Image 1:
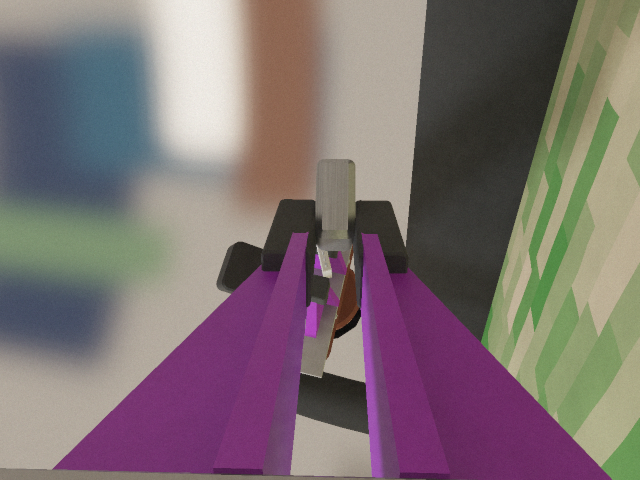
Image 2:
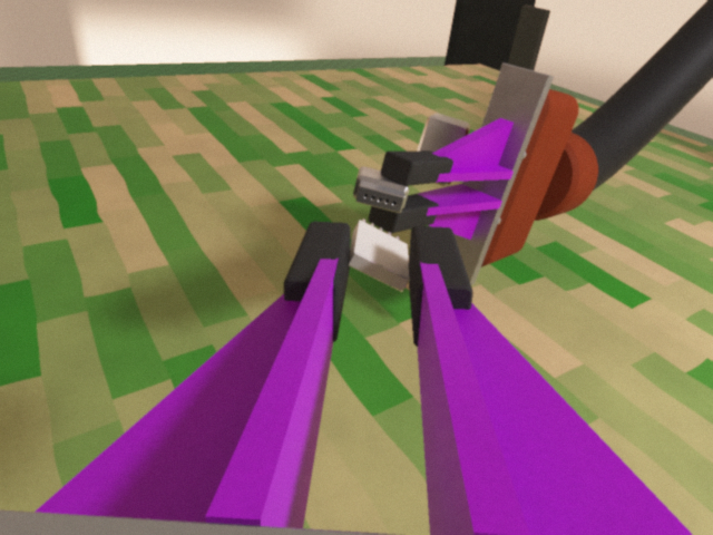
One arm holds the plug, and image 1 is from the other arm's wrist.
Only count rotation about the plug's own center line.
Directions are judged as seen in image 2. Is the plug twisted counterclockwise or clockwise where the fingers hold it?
Clockwise
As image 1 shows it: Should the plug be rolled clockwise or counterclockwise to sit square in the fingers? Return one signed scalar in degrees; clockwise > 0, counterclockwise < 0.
26
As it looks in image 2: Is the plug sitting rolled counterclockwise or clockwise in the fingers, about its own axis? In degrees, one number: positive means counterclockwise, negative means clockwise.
-26
